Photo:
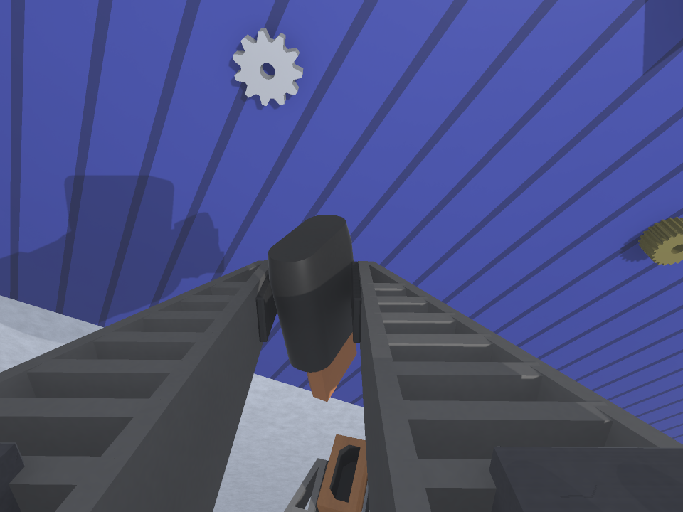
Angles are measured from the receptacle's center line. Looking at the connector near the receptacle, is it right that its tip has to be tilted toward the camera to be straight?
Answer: No
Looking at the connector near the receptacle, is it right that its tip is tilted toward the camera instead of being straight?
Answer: Yes
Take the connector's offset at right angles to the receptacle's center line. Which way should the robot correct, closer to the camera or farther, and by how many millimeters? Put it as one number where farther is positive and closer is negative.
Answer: -4.4 mm
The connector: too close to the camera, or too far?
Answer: Too far
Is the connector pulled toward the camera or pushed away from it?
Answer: pushed
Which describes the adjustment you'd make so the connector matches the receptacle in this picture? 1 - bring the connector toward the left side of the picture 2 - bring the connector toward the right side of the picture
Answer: 1
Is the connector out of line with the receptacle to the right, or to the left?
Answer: right
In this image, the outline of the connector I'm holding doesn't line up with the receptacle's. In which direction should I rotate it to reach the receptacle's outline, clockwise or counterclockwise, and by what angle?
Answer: Counterclockwise, 11.6°.
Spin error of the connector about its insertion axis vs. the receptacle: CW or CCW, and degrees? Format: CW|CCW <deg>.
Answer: CW 11.6
